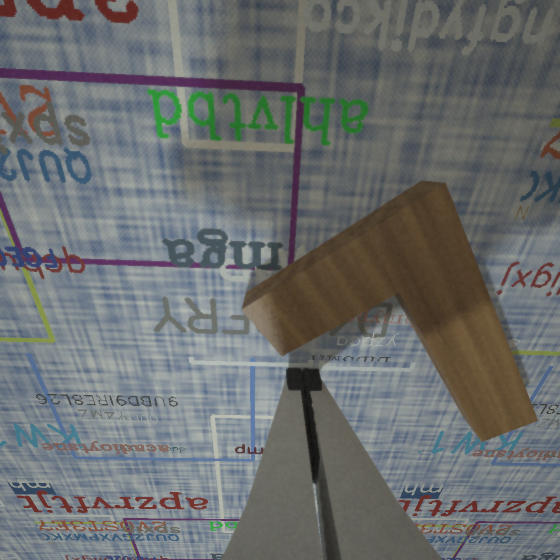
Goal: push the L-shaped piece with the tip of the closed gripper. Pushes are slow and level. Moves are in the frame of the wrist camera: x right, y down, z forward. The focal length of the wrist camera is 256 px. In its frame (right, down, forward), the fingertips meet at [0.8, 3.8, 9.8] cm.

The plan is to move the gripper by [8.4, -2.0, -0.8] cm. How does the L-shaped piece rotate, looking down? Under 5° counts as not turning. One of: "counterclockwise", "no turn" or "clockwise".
counterclockwise

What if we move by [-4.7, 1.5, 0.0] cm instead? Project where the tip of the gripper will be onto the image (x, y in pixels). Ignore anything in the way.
[179, 420]

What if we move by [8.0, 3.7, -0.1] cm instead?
[511, 478]

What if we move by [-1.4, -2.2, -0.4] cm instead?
[264, 324]
